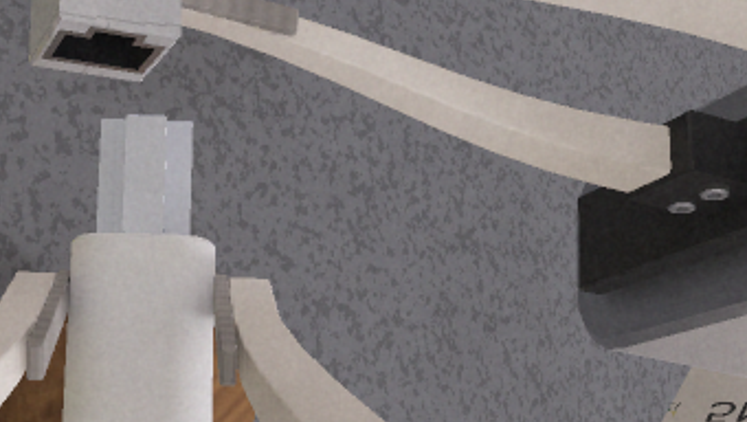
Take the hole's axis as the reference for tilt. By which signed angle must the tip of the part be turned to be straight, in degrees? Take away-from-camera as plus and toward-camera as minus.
+6°

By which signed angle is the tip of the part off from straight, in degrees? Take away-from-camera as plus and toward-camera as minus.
-6°

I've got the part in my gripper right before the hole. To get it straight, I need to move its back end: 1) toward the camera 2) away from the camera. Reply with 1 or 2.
1

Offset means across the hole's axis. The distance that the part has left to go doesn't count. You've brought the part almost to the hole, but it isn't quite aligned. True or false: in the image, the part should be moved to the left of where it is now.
True

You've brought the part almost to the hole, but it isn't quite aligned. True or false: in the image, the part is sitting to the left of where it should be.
False

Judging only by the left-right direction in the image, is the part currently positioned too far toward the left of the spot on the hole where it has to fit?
No

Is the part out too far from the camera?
Yes
